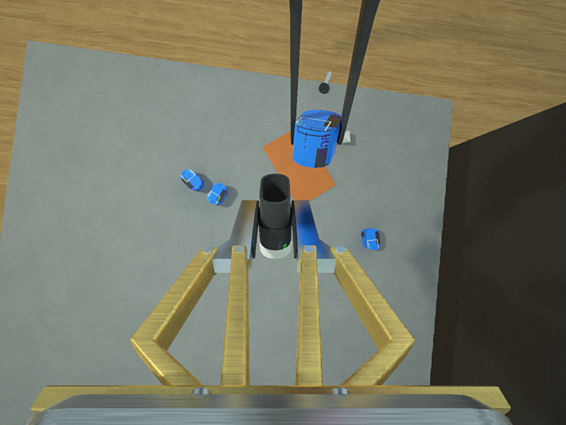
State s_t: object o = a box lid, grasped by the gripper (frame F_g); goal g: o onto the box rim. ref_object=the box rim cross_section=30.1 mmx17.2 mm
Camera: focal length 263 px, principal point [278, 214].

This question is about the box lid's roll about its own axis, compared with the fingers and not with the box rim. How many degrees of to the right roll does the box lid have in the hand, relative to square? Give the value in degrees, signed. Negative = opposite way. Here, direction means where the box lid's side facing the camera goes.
-20
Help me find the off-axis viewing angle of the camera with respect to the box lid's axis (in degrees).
65°
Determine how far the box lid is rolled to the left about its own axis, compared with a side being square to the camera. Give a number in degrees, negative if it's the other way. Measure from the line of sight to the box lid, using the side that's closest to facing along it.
11
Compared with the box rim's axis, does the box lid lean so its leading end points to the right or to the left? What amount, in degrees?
Left, 2°
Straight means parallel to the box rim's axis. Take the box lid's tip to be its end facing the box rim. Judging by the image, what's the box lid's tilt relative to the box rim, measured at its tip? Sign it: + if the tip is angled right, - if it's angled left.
-2°
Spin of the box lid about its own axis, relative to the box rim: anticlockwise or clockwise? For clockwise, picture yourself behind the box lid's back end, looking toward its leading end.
Clockwise
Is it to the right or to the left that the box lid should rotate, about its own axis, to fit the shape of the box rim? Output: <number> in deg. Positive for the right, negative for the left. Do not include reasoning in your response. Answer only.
20
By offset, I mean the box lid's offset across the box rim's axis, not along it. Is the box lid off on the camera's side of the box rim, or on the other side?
the other side
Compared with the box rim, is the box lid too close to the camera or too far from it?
Too far
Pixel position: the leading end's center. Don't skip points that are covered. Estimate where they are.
[314, 154]
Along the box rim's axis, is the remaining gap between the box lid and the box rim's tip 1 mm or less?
No
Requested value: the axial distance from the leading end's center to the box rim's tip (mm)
8 mm
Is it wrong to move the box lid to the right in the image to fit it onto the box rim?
Yes
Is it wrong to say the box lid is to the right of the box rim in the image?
No
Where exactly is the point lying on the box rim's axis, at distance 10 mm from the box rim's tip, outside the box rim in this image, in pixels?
[274, 172]
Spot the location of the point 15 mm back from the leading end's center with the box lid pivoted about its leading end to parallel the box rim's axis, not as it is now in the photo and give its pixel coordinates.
[316, 131]
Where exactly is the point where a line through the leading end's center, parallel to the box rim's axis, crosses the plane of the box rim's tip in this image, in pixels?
[313, 165]
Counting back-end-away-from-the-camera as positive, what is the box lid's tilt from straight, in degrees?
3 degrees
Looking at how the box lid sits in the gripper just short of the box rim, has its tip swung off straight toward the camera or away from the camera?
Its tip has swung 3° toward the camera.
